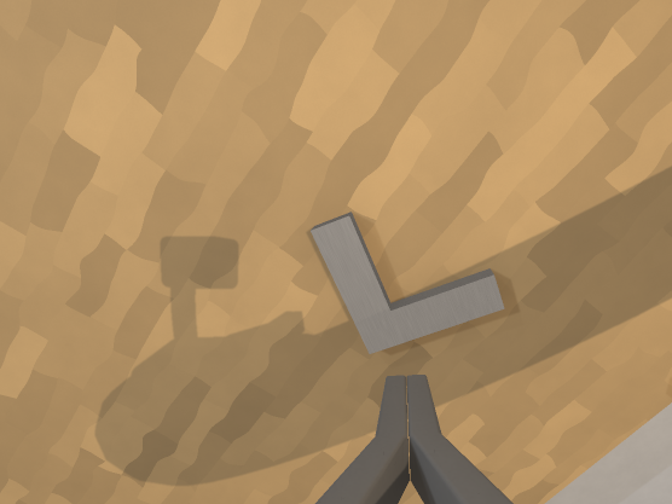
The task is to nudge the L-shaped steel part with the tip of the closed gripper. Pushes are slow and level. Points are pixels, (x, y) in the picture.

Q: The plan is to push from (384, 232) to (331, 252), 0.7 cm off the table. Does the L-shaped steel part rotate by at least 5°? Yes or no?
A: Yes

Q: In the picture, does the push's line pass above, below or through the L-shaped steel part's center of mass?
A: Above it

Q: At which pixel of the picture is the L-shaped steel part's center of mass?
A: (398, 295)

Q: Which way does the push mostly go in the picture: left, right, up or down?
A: left
